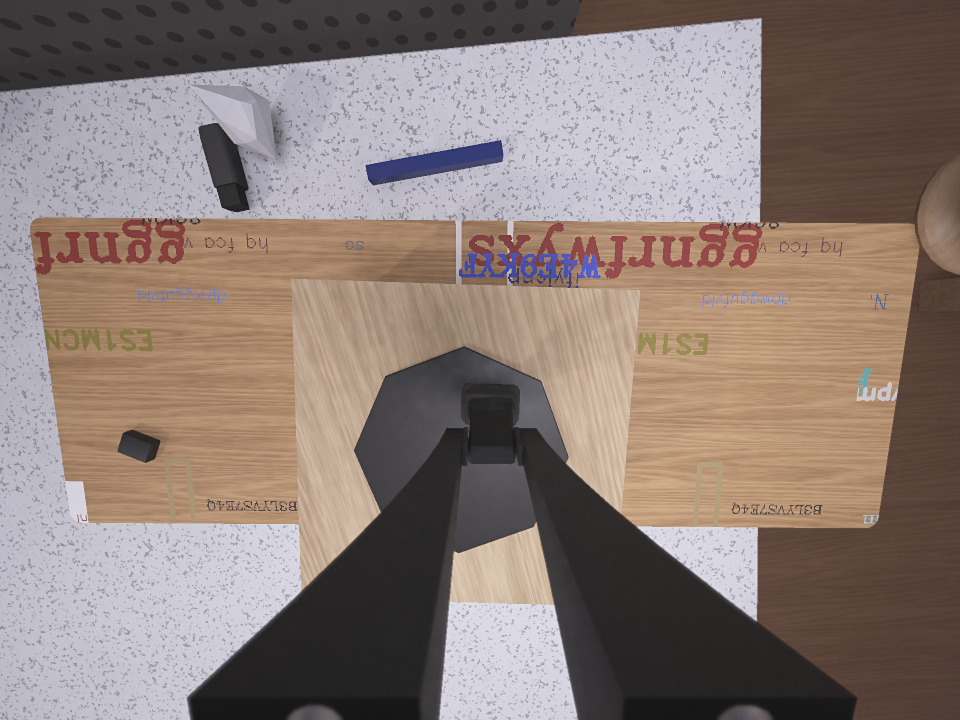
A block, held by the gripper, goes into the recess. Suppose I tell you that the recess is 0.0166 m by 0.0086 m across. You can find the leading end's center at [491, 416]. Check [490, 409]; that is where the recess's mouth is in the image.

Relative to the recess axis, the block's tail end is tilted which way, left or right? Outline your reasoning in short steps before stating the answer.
Leading end at [491, 416]
20 mm back along its center line: [491, 453]
If it were straight, that would be at [493, 433]
The difference has a component of 3.8 px left
At about 3.04 px/mm, that's 3.8 / 3.04 = 1.2 mm
Its tail end leans asin(1.2 / 20) = 3° that way, so its leading end points right
Answer: Left

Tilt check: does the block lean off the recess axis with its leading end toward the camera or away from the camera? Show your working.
If it were straight, the block would be seen about 16° from end-on
It's seen about 37° from end-on
Its tail end leans 37 - 16 = 21° away from the camera, so its leading end points toward the camera
Answer: Toward

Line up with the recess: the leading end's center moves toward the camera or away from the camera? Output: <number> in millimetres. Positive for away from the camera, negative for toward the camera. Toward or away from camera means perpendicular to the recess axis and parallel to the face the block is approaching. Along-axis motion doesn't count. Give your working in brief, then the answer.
Leading end at [491, 416], recess at [490, 409]
Gap along the axis ≈ 6.8 mm
Pushed straight in, it lands at [490, 411]
Its miss has a component of 2.0 px away from the camera
Scale that way ≈ 2.44 px/mm
Offset = 2.0 / 2.44 = 0.8 mm
Answer: -0.8

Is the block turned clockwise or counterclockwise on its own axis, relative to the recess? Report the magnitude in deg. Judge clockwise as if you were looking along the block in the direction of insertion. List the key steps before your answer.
Across its leading end, its midline runs from [473, 416] to [509, 416]
Matched to the recess, that would run from [473, 416] to [509, 417]
So it's rolled about 2° counterclockwise
Answer: Counterclockwise, 2°

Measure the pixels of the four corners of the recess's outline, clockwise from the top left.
[470, 398], [512, 399], [511, 421], [469, 419]

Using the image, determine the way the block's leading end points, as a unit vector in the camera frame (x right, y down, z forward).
[0.02, -0.47, 0.88]

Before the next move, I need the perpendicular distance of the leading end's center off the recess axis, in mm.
0.8 mm
